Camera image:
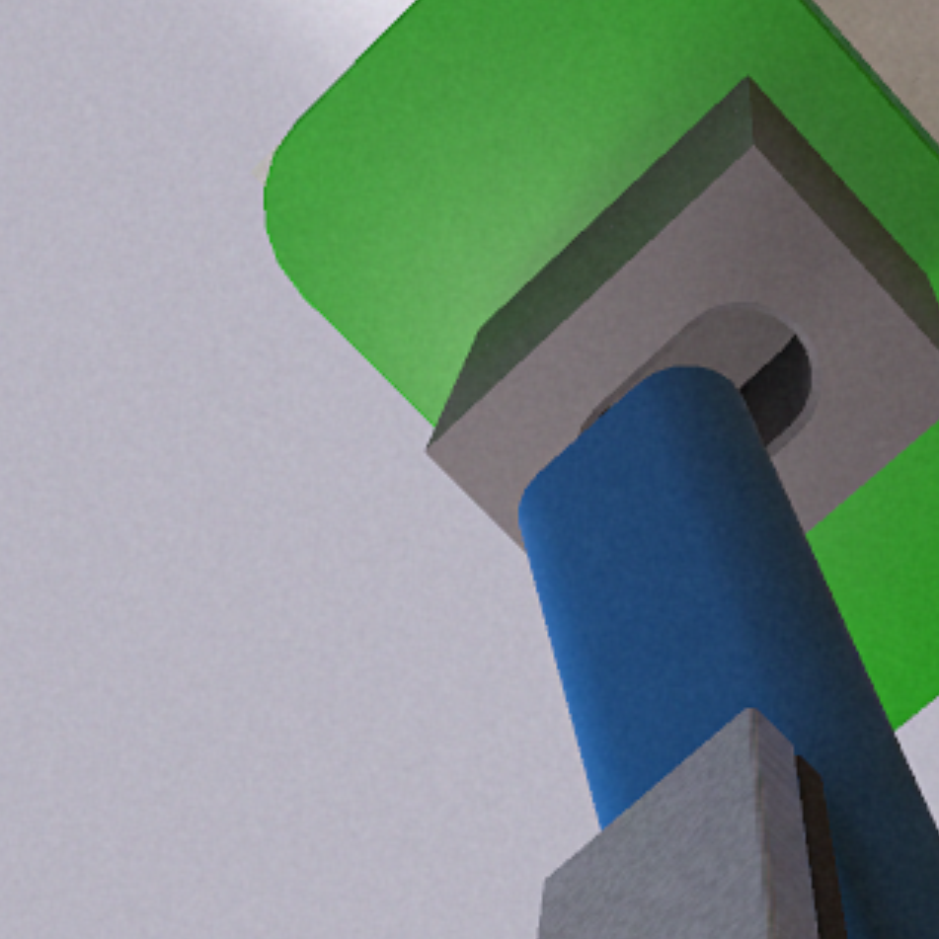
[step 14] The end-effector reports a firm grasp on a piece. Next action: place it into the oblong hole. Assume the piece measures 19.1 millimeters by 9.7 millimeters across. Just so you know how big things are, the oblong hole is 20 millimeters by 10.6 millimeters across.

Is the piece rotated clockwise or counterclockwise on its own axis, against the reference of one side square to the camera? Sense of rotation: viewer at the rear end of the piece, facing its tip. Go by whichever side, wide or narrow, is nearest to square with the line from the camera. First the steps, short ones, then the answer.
Across its tip, its midline runs from (546,532) to (714,384)
Square to the camera, that would run from (520,498) to (737,420)
So it's rolled about 26° counterclockwise
So: Counterclockwise
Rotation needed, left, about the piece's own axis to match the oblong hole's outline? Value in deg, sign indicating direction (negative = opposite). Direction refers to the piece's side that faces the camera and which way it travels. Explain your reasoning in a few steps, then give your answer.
Across its tip, its midline runs from (546,532) to (714,384)
Matched to the oblong hole, that would run from (546,532) to (714,384)
So it's rolled about 0°
So: 0
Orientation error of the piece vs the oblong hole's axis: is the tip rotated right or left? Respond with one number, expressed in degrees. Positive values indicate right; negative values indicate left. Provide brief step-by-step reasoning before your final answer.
Tip at (629,459)
20 mm back along its center line: (687,623)
If it were straight, that would be at (616,552)
The difference has a component of 77.2 px right
At about 15.61 px/mm, that's 77.2 / 15.61 = 4.9 mm
Its rear end leans asin(4.9 / 20) = 14° that way, so its tip points left
So: -14
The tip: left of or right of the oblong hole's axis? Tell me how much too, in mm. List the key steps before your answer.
Tip at (629,459), oblong hole at (696,421)
Gap along the axis ≈ 10.1 mm
Pushed straight in, it lands at (634,420)
Its miss has a component of 62.0 px left
Scale that way ≈ 13.08 px/mm
Offset = 62.0 / 13.08 = 4.7 mm
So: 4.7 mm left
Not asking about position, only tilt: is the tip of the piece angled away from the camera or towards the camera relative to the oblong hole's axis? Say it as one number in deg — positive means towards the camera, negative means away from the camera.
14
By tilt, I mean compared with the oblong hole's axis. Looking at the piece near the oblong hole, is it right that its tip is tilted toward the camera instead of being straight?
Yes
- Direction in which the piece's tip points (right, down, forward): [-0.21, -0.60, 0.77]
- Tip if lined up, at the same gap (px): (695,460)
